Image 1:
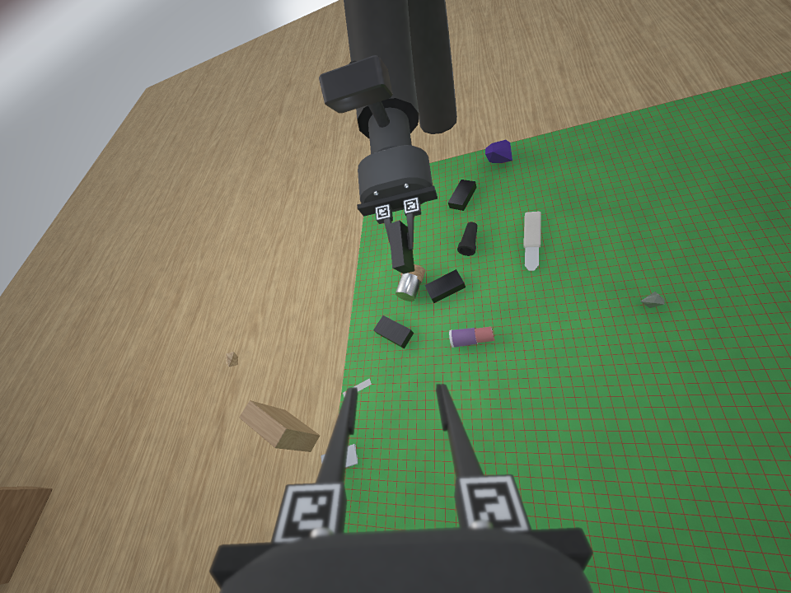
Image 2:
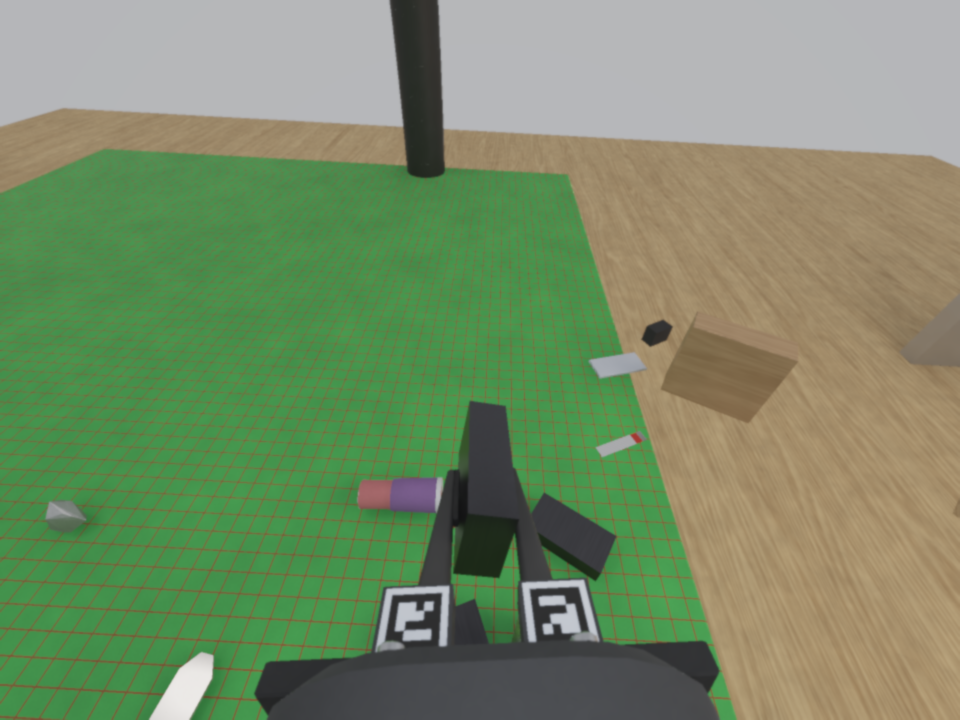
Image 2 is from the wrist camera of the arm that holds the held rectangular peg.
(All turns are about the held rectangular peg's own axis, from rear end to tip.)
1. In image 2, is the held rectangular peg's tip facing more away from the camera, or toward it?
Away
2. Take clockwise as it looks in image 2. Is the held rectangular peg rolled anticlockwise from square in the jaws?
No
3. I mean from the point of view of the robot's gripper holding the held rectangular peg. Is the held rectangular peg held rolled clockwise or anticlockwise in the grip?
Clockwise
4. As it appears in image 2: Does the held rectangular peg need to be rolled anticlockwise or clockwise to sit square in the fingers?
Anticlockwise
